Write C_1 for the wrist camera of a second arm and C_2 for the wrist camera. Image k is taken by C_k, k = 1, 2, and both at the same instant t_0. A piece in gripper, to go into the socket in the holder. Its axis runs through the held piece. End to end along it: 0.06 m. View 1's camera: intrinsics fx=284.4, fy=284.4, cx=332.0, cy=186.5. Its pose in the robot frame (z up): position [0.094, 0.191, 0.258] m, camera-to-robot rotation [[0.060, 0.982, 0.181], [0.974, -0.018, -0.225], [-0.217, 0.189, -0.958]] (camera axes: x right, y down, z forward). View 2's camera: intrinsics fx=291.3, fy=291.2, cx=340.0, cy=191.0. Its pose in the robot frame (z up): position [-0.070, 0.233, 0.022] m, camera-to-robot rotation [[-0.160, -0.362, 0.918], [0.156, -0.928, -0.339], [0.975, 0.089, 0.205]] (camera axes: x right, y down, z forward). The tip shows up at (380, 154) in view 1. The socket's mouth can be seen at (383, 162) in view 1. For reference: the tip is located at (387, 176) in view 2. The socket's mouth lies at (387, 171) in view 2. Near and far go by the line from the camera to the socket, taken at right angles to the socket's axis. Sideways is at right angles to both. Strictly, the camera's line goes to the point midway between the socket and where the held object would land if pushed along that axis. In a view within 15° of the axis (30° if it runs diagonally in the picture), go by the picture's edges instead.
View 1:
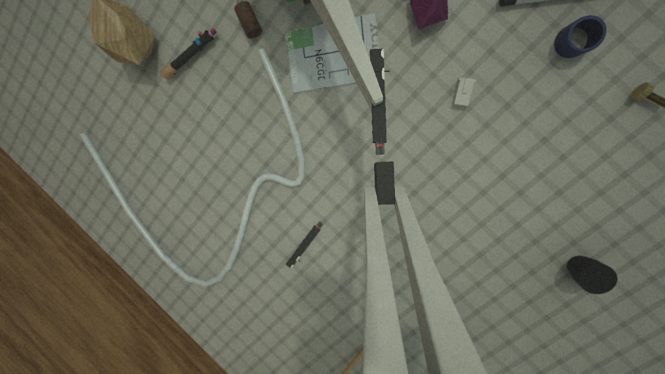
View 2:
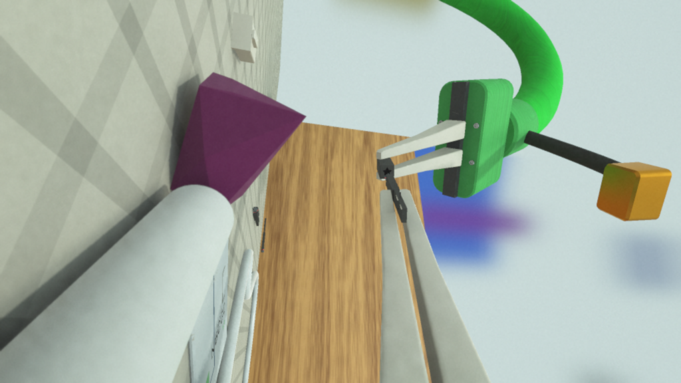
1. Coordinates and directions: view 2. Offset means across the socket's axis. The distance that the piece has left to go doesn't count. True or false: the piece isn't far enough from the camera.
False
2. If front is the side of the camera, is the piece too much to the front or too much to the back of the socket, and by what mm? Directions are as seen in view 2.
Too much to the back, 1.7 mm.
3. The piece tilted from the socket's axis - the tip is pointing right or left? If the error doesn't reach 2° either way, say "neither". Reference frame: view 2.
neither
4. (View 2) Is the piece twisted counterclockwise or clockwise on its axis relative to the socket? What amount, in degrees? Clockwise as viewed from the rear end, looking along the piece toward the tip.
Unclear from this view: somewhere between 16° clockwise and 15° counterclockwise. I'd look again from closer, or from another side.
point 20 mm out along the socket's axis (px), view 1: (382, 127)
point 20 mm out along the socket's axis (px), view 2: (391, 181)
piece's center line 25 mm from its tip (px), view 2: (393, 189)
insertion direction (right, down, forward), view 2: [0.02, -0.35, 0.94]
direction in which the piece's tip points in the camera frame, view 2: [0.02, -0.35, 0.94]
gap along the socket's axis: 4.6 mm
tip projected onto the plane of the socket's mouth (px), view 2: (387, 174)
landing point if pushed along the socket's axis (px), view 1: (380, 162)
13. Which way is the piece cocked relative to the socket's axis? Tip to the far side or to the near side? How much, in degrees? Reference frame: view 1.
0°
